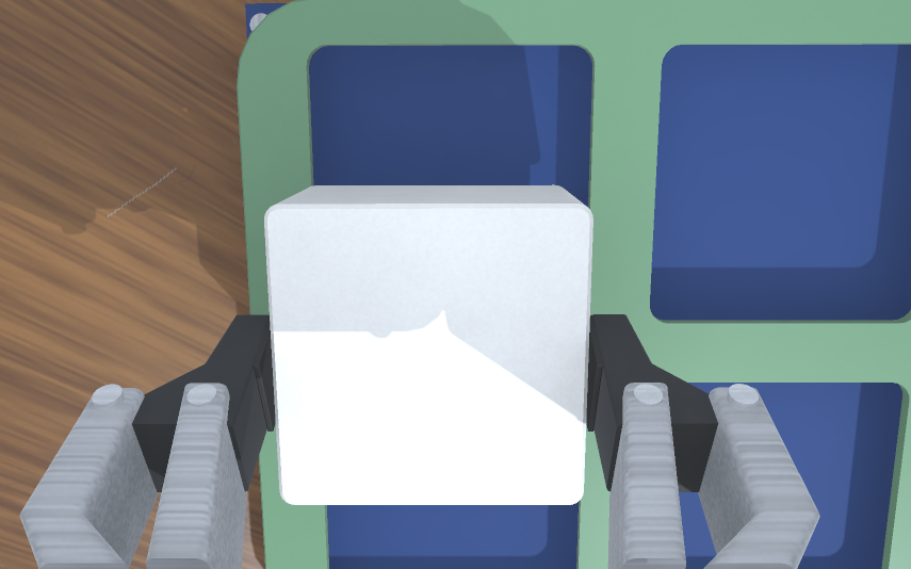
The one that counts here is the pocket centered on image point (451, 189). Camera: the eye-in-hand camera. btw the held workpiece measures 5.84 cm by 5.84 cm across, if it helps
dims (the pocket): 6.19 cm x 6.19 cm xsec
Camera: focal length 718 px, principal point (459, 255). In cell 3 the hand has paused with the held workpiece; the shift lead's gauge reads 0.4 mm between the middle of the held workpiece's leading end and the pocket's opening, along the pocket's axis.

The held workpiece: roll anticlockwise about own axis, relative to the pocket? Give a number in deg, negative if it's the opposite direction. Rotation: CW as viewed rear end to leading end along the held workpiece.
0
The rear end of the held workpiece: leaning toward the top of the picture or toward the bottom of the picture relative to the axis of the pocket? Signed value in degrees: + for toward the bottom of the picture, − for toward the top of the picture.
1
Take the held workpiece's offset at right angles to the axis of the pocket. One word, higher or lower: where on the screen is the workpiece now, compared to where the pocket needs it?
lower
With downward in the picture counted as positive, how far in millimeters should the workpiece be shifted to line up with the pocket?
-28.2 mm
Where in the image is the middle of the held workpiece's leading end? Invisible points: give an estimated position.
(436, 312)
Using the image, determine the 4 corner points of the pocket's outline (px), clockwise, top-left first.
(305, 44), (595, 43), (586, 323), (317, 324)
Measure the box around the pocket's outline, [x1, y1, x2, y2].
[305, 43, 595, 324]
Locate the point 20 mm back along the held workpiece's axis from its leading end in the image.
(432, 340)
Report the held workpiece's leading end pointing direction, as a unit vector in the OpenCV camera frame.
[0.00, -0.20, 0.98]
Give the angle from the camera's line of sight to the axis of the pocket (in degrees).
6
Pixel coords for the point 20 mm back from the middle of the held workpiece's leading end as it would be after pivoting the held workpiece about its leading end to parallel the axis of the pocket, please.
(432, 339)
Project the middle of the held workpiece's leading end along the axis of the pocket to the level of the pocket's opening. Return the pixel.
(436, 312)
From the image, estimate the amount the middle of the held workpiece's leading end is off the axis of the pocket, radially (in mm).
28.4
